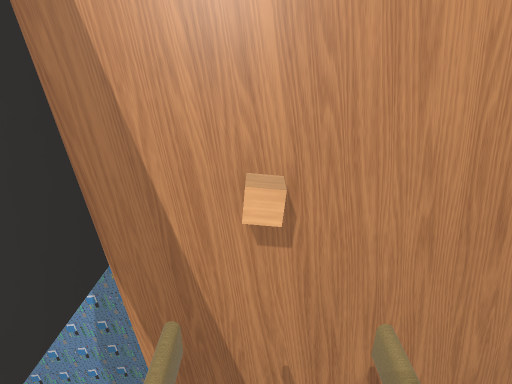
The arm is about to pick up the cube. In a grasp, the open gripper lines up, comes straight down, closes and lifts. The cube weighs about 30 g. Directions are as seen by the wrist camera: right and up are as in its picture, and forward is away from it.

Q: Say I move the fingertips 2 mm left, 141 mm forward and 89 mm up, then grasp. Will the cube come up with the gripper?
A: No

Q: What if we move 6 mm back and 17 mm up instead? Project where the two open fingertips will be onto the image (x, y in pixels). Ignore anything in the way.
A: [178, 306] and [379, 308]
